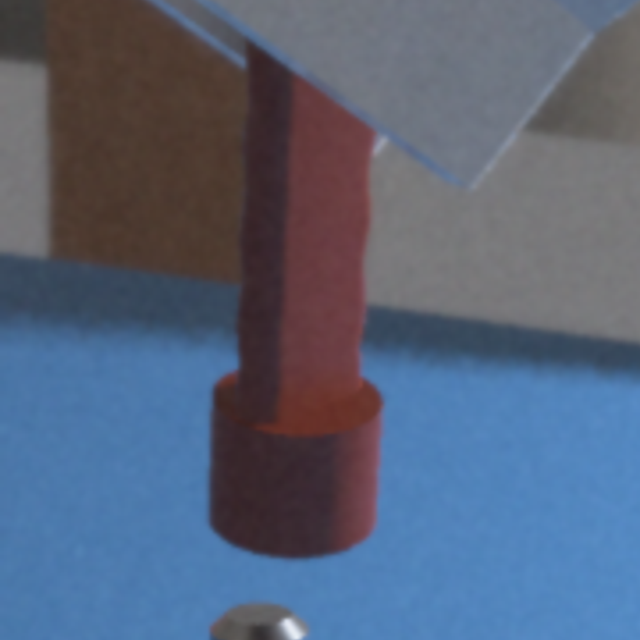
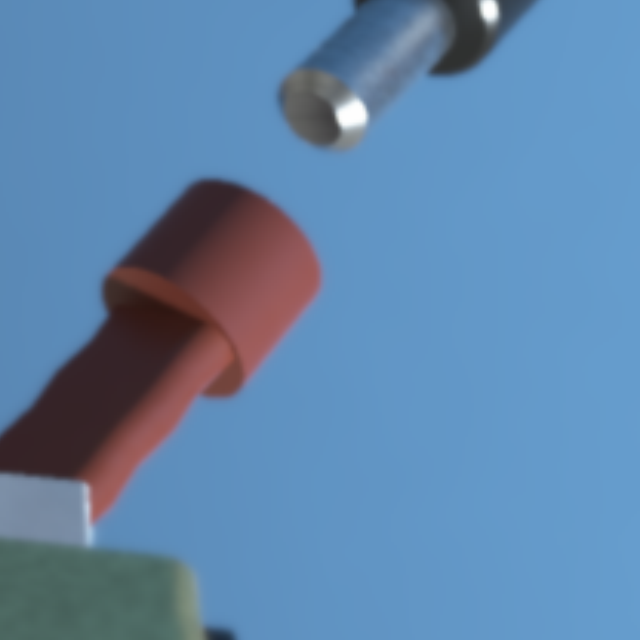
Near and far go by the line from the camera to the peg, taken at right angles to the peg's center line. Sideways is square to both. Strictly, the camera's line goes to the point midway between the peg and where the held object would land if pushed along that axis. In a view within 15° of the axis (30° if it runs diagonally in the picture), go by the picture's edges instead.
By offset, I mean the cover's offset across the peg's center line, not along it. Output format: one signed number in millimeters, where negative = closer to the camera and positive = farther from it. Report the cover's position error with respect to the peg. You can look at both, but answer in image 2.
4
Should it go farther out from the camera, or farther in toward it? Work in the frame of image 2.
Farther in toward the camera, 4 mm.
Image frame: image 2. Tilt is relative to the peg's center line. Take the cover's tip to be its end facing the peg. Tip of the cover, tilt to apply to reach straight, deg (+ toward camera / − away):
-10°
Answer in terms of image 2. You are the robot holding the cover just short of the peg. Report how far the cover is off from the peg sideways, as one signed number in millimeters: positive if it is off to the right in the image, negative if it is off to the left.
+3 mm
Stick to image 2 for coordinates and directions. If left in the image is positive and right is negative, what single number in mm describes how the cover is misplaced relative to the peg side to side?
-3 mm
